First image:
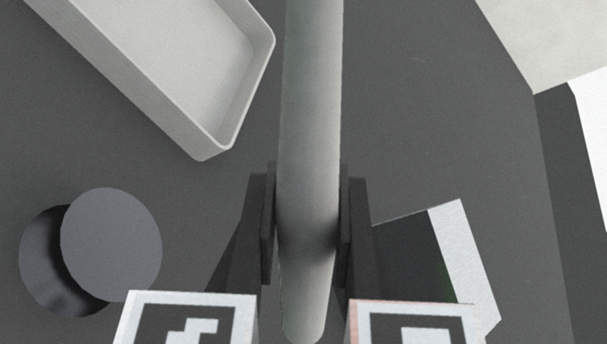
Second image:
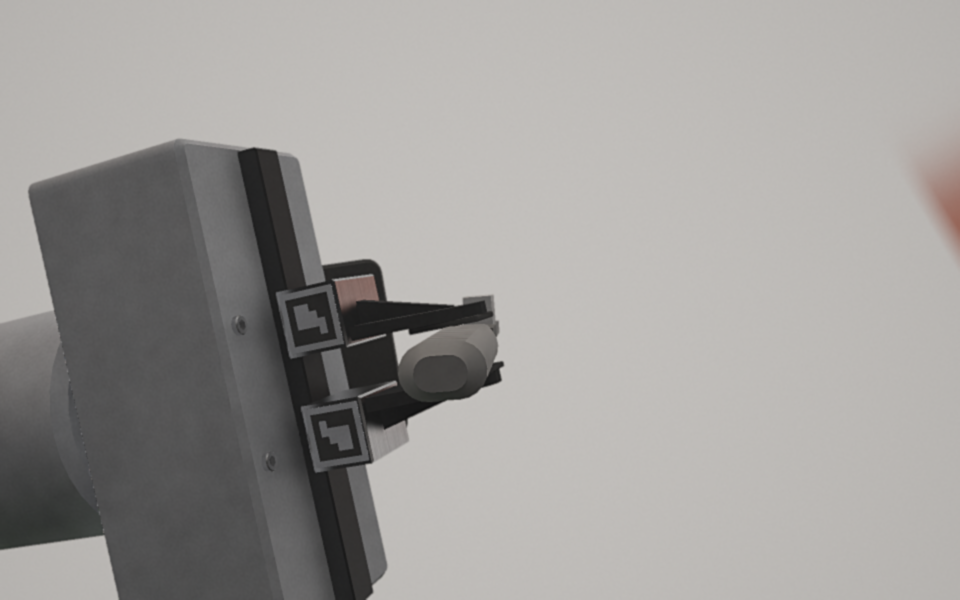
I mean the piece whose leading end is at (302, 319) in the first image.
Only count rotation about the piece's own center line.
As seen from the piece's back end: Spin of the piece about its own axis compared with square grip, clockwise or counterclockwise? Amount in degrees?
Counterclockwise, 8°
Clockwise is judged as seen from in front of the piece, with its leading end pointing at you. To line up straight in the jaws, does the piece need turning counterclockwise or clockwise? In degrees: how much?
Counterclockwise, 8°
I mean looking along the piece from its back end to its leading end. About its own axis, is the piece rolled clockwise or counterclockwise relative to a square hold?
Counterclockwise
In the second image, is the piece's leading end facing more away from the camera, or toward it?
Toward
